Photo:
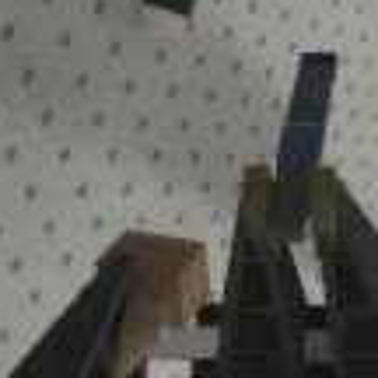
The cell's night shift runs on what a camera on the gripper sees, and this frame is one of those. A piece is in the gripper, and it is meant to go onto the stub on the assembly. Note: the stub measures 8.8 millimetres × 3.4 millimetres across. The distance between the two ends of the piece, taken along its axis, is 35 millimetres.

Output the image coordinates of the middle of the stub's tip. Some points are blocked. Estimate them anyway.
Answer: (283, 236)
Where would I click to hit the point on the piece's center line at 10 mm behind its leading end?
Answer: (144, 289)
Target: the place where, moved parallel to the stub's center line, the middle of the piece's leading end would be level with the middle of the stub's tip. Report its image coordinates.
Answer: (191, 197)
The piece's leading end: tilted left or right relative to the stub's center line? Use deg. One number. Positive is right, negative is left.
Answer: 15
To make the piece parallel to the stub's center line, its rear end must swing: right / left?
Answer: right
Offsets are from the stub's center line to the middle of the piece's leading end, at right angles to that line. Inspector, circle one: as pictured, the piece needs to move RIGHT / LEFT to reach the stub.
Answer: Right
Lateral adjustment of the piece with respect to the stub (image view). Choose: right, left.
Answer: Right
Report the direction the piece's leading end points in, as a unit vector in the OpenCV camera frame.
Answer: [0.30, -0.52, 0.80]
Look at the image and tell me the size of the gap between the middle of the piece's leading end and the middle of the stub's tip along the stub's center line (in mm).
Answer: 24 mm
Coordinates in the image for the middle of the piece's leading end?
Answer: (168, 261)
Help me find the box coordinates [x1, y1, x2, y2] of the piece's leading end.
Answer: [125, 227, 212, 295]
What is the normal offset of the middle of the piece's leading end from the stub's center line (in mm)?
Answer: 21 mm
